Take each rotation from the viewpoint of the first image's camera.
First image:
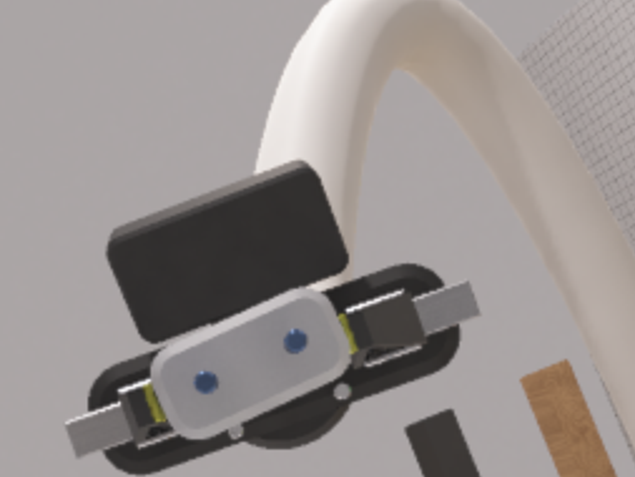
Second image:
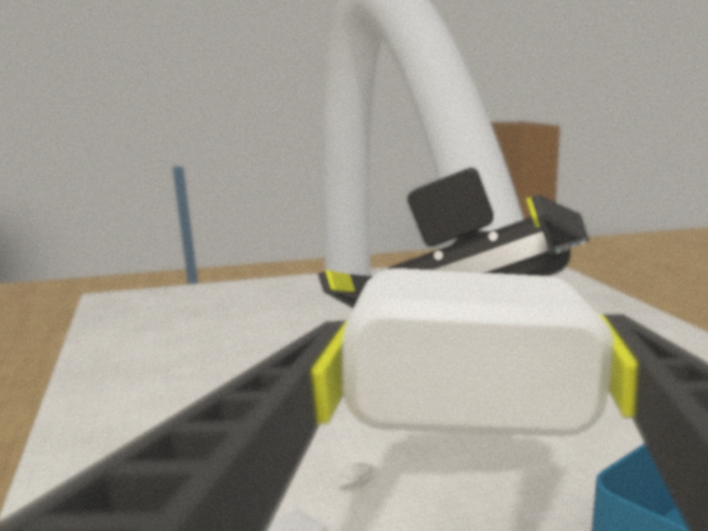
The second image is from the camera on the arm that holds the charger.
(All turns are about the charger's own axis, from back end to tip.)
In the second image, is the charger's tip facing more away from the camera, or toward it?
Away

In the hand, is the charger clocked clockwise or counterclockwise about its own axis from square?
Counterclockwise
